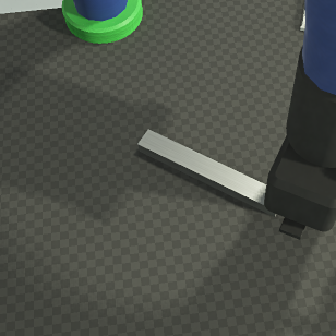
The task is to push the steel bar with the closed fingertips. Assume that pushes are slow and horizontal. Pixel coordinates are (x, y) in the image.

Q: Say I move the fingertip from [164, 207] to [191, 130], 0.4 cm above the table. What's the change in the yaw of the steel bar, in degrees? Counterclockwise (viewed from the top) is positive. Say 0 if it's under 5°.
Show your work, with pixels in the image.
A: In the image, it goes mostly up.
The center of mass is at [209, 171].
The push's line passes left of the center of mass.
Pushing up, left of the center of mass, turns it clockwise.
Answer: -34
